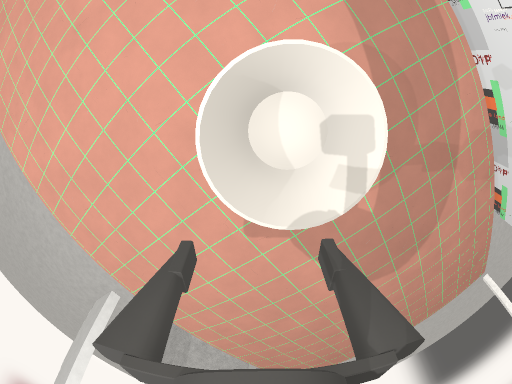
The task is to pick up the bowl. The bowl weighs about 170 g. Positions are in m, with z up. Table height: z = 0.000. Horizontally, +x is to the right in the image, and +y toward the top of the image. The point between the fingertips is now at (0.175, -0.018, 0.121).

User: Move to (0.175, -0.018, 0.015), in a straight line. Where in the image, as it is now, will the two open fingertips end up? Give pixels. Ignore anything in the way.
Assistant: (218, 185) and (294, 184)

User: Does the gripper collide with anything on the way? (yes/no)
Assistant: yes

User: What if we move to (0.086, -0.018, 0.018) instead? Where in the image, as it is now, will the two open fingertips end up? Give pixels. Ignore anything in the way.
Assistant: (142, 187) and (208, 185)

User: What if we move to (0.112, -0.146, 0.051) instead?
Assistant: (175, 289) and (236, 293)

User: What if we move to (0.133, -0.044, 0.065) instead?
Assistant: (170, 232) and (253, 233)

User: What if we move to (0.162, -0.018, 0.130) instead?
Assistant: (171, 259) and (301, 260)

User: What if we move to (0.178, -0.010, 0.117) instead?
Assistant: (198, 237) and (323, 235)

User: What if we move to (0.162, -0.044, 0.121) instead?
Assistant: (183, 277) and (294, 278)

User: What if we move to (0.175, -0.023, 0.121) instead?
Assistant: (196, 256) and (318, 255)

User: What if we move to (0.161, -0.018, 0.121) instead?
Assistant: (174, 249) and (297, 250)
